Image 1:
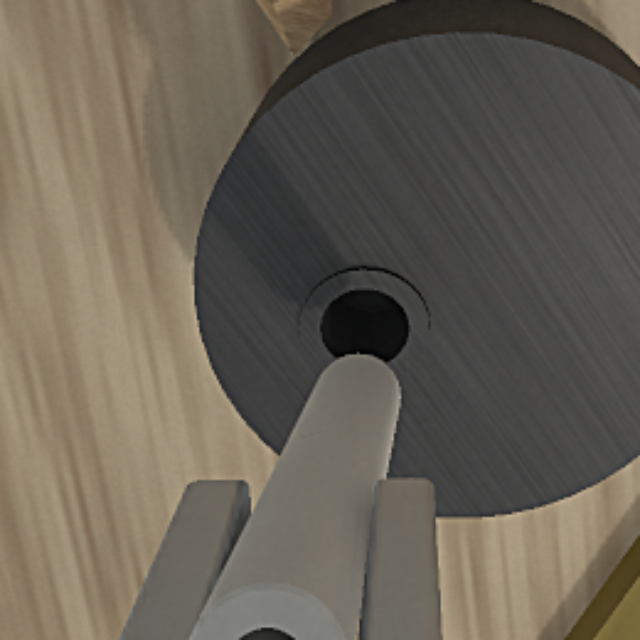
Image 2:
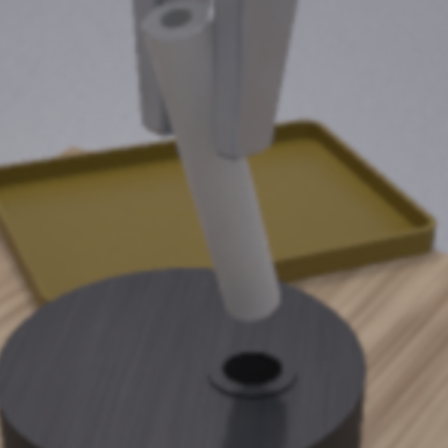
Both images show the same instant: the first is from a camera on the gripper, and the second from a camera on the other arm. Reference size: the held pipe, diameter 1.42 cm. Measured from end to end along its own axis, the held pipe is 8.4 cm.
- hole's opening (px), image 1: (365, 328)
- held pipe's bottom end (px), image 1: (357, 397)
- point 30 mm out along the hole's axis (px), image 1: (349, 428)
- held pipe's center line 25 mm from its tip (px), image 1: (341, 446)
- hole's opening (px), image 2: (252, 368)
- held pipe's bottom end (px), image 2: (252, 300)
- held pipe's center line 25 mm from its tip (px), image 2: (233, 229)
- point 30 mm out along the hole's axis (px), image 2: (253, 270)
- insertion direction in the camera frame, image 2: [-0.03, 0.85, 0.53]
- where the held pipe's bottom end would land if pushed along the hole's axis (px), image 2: (252, 366)
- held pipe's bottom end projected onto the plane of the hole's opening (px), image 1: (367, 331)

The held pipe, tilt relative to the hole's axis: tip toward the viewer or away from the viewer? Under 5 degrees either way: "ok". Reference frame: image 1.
away
